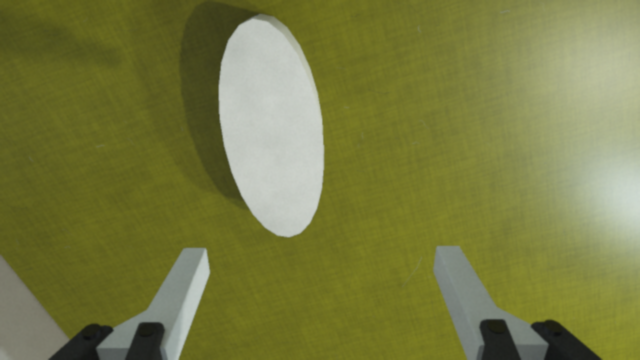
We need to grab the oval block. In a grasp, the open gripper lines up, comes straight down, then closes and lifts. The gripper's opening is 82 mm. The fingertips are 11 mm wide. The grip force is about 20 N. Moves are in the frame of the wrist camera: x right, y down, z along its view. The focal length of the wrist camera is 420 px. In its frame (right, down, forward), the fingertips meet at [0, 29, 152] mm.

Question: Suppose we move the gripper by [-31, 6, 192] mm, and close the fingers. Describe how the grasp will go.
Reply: A finger catches its edge, and pushes it aside.

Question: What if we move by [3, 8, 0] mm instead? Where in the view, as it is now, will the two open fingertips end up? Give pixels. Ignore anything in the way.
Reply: [215, 282] and [442, 280]

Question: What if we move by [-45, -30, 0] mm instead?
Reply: [83, 177] and [309, 175]

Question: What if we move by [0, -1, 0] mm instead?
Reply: [208, 258] and [435, 256]

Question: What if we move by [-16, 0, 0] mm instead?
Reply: [162, 261] and [389, 259]
